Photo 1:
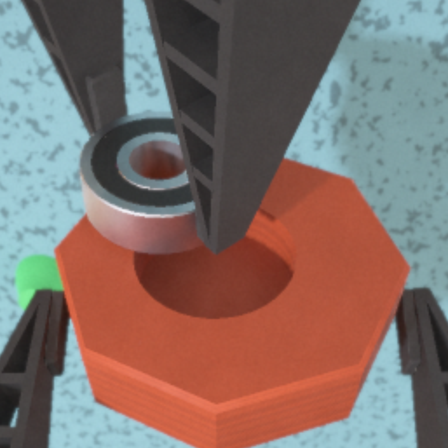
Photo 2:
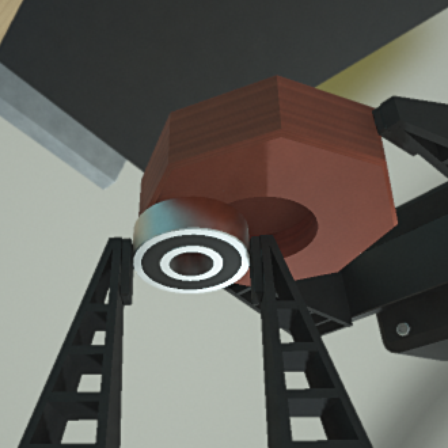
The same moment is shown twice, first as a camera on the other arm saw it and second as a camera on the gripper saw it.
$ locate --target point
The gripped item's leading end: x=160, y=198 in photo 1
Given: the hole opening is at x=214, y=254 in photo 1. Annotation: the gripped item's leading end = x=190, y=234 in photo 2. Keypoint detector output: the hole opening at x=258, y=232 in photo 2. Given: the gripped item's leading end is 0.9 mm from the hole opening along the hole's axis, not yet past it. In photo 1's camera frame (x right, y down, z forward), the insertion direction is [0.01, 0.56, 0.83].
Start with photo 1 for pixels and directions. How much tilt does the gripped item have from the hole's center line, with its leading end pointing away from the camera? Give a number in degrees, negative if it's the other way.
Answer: 0

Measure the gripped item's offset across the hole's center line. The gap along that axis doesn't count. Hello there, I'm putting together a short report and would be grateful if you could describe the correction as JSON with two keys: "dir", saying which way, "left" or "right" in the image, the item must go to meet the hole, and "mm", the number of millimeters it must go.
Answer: {"dir": "right", "mm": 9}

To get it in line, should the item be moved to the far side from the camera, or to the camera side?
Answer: To the camera side, 14 mm.

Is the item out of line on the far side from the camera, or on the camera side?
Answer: On the far side from the camera, 14 mm.

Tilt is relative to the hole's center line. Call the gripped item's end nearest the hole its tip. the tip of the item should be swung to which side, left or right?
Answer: right
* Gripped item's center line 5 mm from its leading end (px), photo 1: x=160, y=177
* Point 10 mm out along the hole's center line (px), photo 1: x=214, y=212
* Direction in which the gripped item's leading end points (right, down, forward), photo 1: [-0.04, 0.56, 0.83]
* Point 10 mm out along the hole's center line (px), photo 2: x=260, y=267
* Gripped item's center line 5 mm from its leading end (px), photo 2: x=191, y=250
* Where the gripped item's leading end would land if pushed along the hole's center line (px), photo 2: x=190, y=231
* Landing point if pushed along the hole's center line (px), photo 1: x=161, y=201
